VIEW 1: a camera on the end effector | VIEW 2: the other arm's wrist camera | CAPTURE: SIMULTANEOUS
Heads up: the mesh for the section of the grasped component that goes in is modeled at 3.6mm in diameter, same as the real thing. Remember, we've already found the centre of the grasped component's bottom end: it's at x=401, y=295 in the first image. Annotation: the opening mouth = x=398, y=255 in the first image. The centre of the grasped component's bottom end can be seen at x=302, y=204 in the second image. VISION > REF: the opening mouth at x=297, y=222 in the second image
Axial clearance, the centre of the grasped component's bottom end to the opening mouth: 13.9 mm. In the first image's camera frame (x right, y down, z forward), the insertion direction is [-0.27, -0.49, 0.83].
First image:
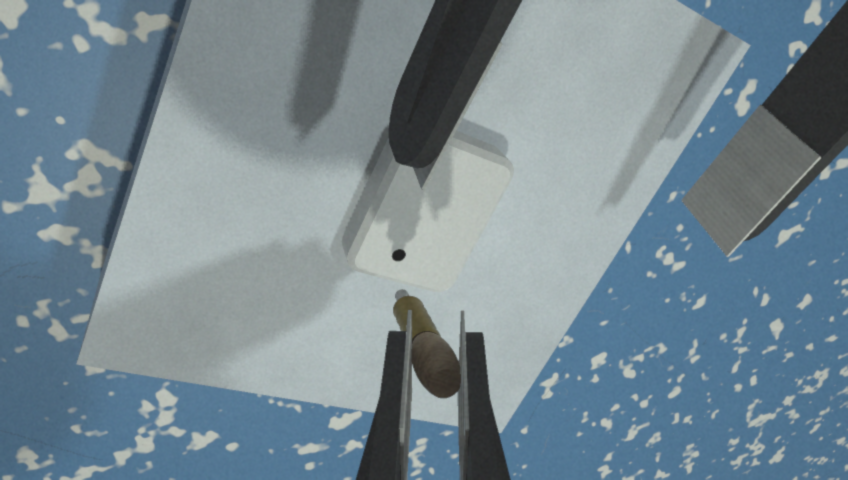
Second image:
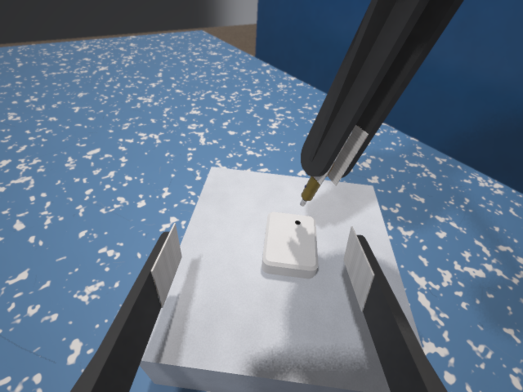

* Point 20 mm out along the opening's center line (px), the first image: x=417, y=295
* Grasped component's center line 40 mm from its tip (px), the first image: x=436, y=366
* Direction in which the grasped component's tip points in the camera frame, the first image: [-0.22, -0.29, 0.93]
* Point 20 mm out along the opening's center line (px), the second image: x=302, y=202
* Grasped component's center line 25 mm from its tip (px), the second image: x=315, y=181
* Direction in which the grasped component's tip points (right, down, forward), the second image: [-0.19, 0.56, 0.80]
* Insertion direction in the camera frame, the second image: [-0.07, 0.73, 0.68]
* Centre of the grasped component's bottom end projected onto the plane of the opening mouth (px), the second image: x=298, y=218
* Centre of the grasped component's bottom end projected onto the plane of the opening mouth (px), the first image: x=389, y=267
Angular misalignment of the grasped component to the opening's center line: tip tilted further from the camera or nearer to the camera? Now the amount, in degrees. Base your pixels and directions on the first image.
Further, 13.3°
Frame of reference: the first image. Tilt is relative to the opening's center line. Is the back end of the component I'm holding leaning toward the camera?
Yes.
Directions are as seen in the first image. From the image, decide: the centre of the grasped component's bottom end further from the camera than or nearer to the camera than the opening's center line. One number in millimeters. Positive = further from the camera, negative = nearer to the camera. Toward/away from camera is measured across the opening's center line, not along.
+2.5
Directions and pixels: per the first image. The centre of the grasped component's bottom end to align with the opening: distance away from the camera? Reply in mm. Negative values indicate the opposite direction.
-2.5
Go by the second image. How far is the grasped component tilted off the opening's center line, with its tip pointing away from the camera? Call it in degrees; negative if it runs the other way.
+9.1
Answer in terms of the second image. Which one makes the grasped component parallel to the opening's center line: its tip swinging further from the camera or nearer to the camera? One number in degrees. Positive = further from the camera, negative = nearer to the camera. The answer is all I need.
-9.1
